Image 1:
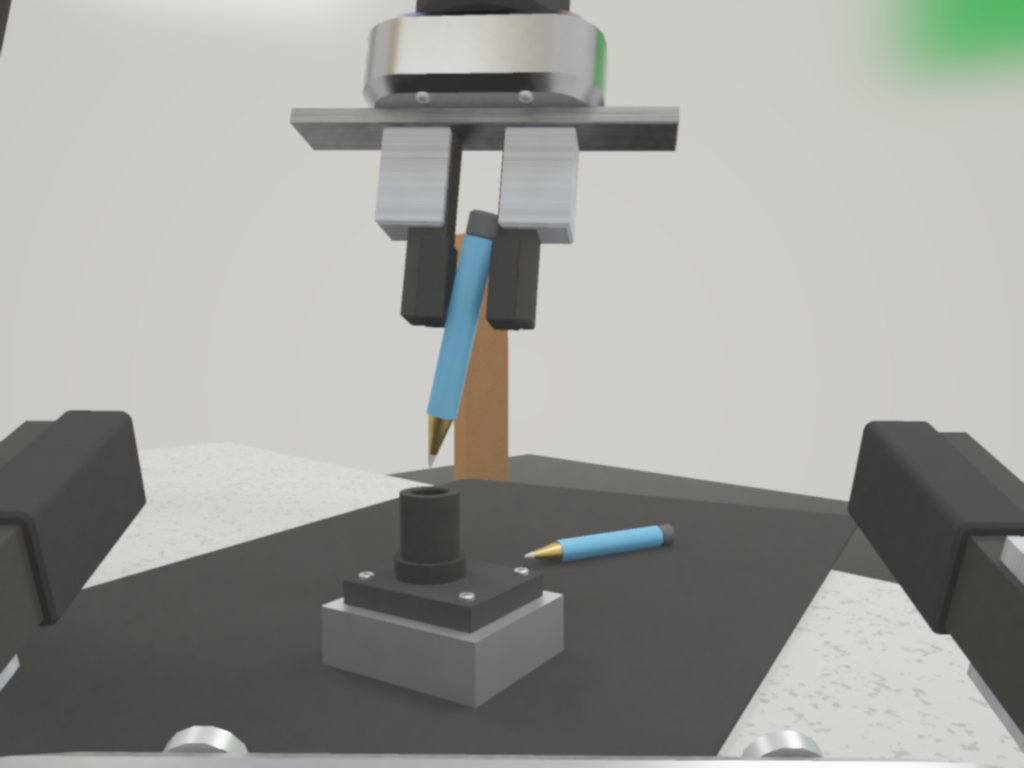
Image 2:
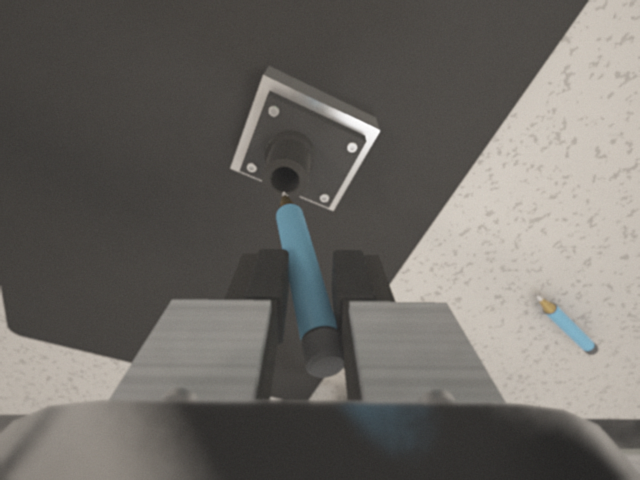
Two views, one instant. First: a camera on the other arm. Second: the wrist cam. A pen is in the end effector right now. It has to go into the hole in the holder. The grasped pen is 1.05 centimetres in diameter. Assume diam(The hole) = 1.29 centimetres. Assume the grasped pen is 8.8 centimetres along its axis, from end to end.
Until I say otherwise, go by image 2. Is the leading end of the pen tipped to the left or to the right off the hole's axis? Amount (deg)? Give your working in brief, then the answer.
Leading end at (283, 193)
50 mm back along its center line: (302, 268)
If it were straight, that would be at (267, 269)
The difference has a component of 34.1 px to the right
At about 3.09 px/mm, that's 34.1 / 3.09 = 11.0 mm
Its rear end leans asin(11.0 / 50) = 13° that way, so its leading end points to the left
=> 13° left
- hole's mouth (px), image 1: (429, 491)
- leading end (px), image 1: (429, 467)
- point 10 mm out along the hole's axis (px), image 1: (429, 462)
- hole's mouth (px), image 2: (284, 180)
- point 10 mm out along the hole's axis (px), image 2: (282, 191)
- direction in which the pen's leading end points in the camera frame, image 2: [-0.19, -0.58, 0.79]
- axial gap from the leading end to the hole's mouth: 8.7 mm
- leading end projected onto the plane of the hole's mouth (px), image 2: (285, 183)
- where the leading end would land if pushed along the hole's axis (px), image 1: (430, 492)
